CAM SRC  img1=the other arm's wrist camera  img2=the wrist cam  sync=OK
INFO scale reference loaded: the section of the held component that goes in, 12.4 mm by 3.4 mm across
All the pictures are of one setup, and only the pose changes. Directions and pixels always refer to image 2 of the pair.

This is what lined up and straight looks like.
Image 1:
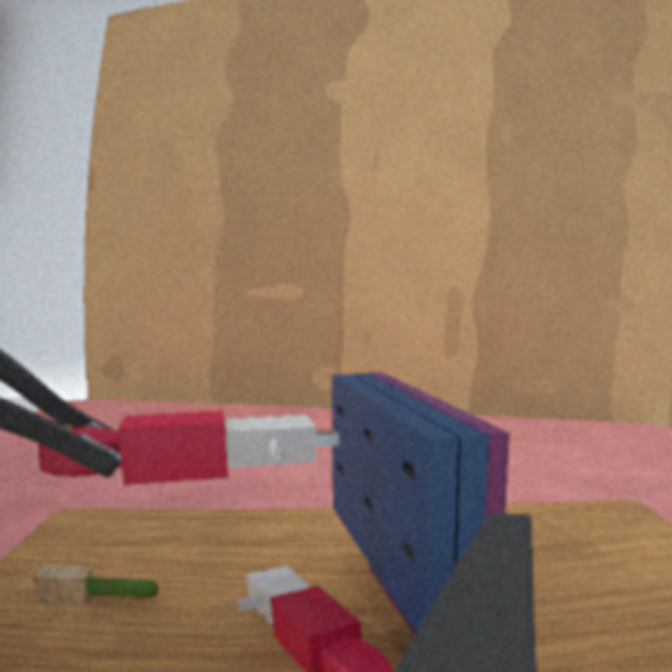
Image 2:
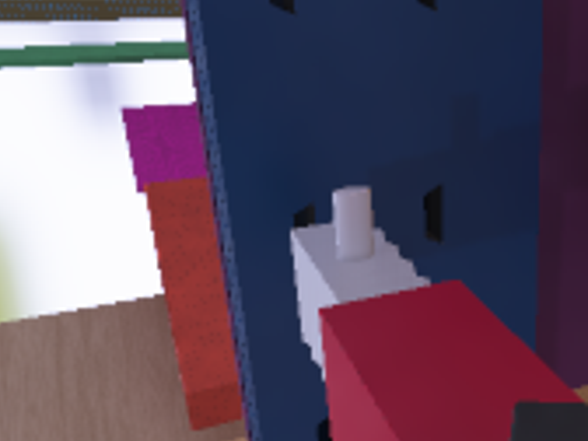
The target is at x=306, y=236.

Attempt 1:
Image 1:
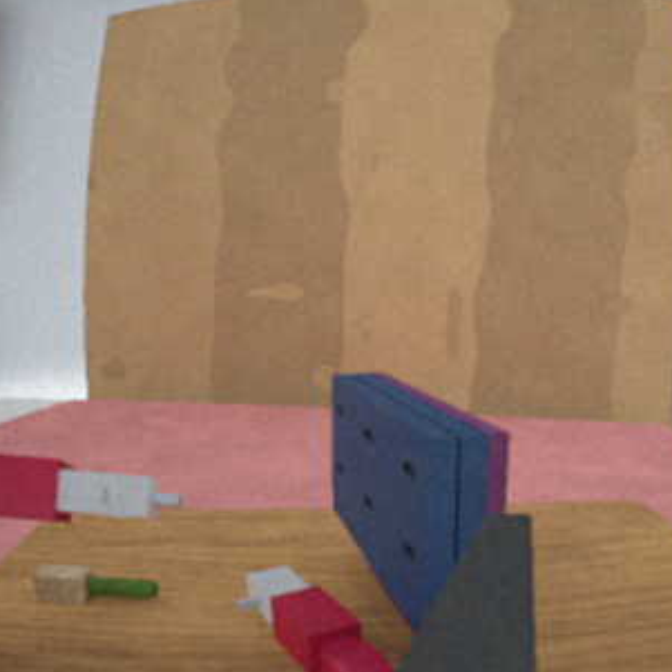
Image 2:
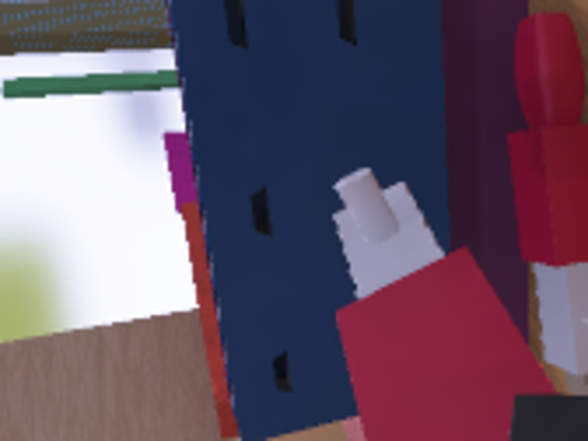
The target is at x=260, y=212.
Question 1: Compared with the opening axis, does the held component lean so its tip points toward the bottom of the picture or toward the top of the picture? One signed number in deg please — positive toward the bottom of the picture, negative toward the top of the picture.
-4.8

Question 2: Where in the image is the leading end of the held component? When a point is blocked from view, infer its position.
x=385, y=224

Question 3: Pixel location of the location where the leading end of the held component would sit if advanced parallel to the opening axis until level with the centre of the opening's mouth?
x=311, y=144

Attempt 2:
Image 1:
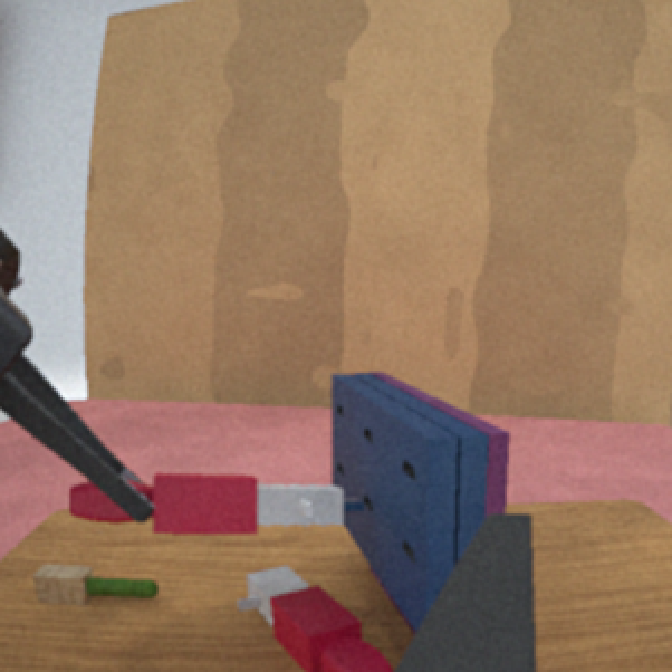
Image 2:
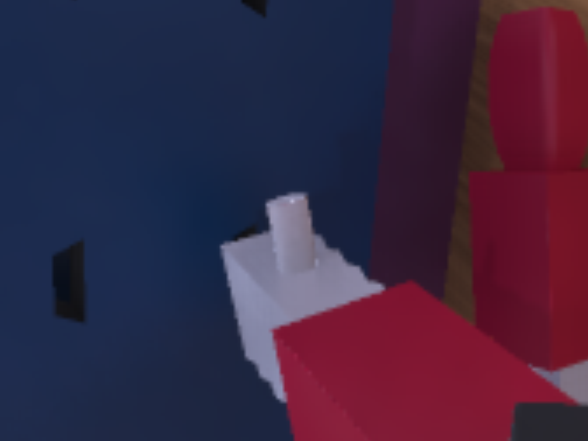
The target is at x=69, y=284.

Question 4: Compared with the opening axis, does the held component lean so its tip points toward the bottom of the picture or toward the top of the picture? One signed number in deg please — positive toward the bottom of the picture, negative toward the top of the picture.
2.2

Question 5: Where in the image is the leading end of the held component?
x=255, y=270

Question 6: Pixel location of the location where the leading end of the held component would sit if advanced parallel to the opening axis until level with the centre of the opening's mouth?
x=247, y=264

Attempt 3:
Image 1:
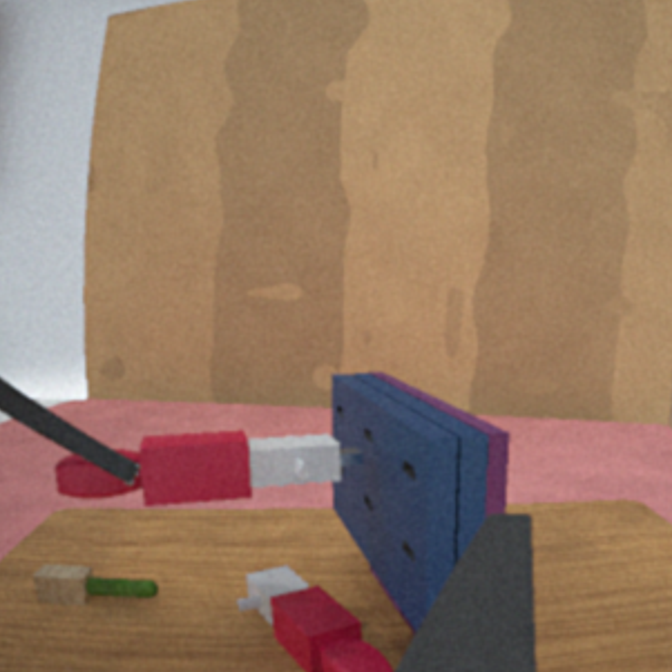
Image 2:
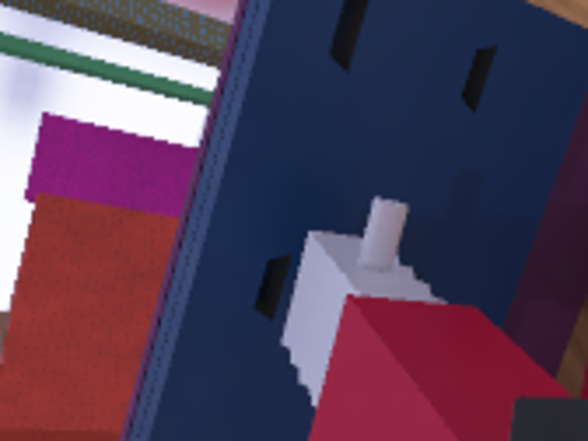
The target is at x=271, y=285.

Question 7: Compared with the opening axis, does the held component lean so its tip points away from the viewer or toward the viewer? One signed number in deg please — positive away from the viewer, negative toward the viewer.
0.7

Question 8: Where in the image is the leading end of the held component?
x=318, y=272

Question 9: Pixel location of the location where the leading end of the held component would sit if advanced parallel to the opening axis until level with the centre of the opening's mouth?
x=312, y=262

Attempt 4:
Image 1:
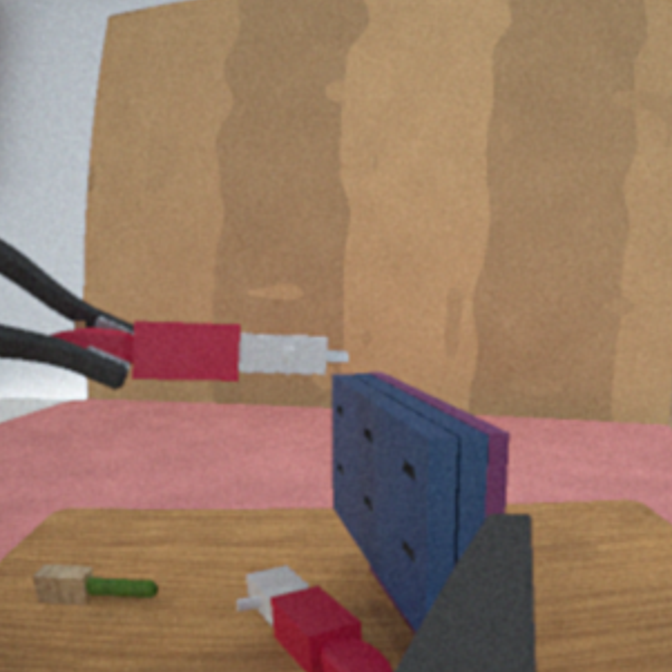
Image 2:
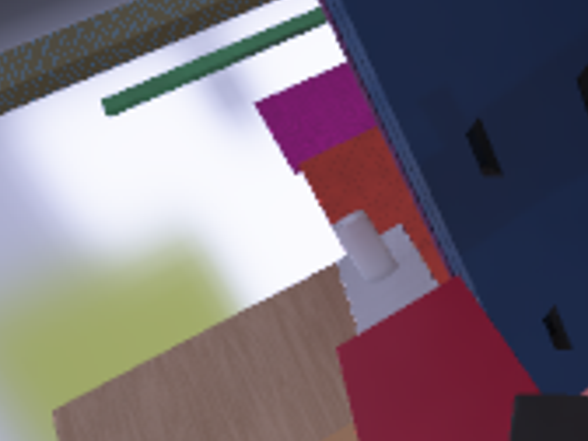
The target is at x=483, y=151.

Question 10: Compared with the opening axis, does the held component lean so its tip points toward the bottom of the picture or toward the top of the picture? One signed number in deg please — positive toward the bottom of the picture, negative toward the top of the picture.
1.7

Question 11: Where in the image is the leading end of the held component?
x=388, y=269

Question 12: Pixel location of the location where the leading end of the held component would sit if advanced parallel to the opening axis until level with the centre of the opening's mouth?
x=378, y=255

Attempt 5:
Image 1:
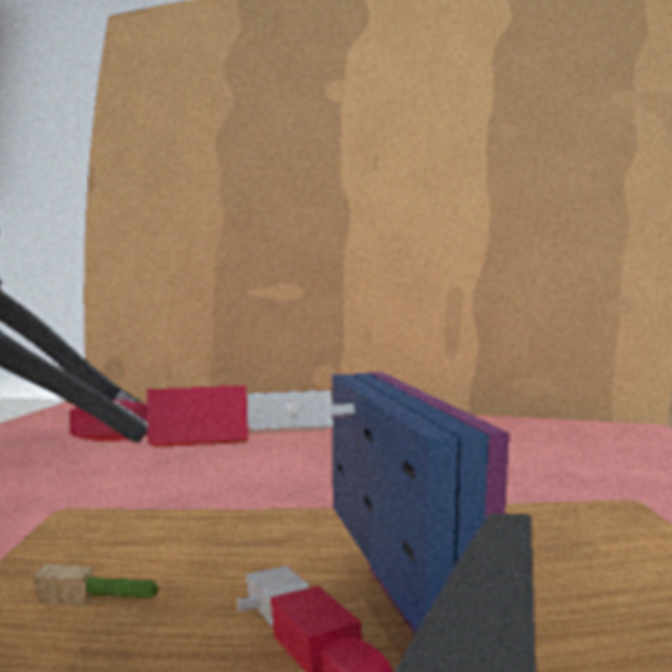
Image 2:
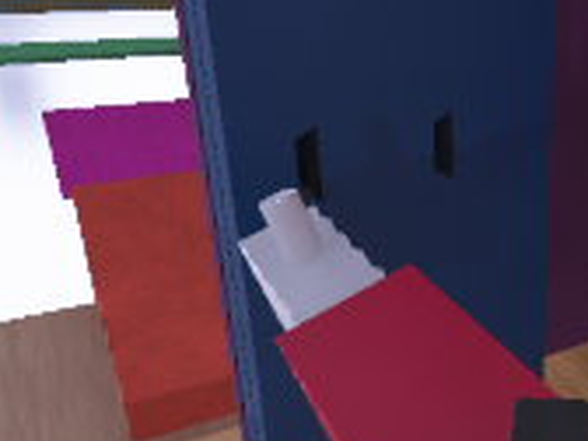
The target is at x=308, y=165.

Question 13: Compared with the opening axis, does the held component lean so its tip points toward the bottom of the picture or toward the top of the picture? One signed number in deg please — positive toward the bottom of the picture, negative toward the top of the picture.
-1.5

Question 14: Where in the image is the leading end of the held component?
x=285, y=253

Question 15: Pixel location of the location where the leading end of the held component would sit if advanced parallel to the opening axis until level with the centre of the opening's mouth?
x=280, y=247
